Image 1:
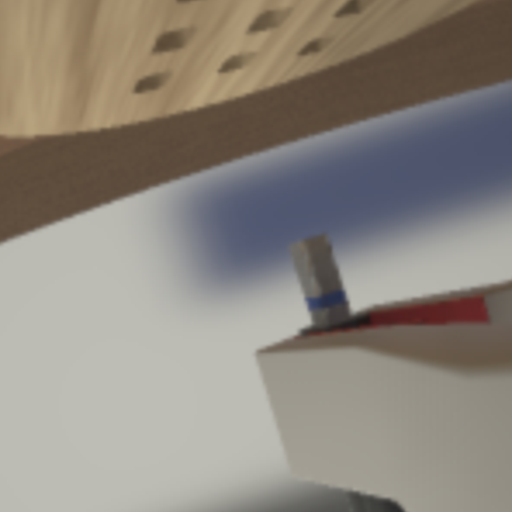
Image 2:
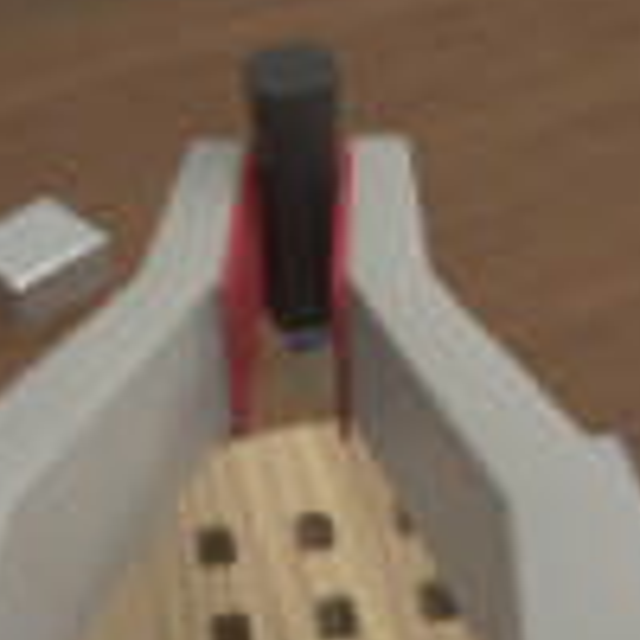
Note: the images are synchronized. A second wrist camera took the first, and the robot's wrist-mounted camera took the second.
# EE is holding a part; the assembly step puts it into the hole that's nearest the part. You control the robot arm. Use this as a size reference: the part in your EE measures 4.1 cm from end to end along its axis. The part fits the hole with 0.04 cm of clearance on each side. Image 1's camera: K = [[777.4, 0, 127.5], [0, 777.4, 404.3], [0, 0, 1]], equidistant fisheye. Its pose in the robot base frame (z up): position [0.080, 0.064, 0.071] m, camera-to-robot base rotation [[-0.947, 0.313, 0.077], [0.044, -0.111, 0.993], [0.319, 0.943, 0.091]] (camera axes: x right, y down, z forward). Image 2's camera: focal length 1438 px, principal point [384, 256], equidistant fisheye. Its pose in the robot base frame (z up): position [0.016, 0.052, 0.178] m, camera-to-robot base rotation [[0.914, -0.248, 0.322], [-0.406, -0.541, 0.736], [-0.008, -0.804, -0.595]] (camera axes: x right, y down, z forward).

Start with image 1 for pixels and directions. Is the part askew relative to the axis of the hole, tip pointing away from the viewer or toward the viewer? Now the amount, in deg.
Toward, 2°
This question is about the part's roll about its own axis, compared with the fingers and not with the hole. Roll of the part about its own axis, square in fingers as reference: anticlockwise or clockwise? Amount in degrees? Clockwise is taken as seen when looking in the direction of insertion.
Unclear from this view: somewhere between 16° clockwise and 20° anticlockwise. A closer look or another angle would help.
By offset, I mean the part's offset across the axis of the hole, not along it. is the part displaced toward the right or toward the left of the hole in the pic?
toward the right
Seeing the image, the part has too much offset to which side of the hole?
The right
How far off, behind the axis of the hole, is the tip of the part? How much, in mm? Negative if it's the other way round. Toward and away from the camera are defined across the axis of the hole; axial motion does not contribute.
-2.3
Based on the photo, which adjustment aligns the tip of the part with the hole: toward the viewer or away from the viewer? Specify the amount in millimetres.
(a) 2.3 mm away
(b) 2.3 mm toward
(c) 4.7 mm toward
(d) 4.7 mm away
a
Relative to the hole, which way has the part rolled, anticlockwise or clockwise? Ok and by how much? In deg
Can't tell exactly from this view: somewhere between 8° clockwise and 28° anticlockwise. I'd look again from closer, or from another side.
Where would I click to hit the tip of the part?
[306, 239]
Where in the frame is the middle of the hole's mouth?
[237, 62]
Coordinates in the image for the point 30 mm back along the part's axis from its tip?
[367, 443]
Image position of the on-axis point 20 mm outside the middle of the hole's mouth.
[284, 191]
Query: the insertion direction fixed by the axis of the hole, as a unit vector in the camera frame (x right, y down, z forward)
[-0.32, -0.94, -0.09]
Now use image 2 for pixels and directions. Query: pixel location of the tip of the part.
[310, 386]
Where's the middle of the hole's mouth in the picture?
[314, 531]
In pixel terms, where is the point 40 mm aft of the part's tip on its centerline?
[290, 79]
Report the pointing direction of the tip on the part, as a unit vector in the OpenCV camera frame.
[0.02, 0.82, 0.57]
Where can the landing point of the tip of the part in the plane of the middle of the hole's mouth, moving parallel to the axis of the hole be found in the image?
[319, 544]
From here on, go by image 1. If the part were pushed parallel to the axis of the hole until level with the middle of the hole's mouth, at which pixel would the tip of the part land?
[240, 56]
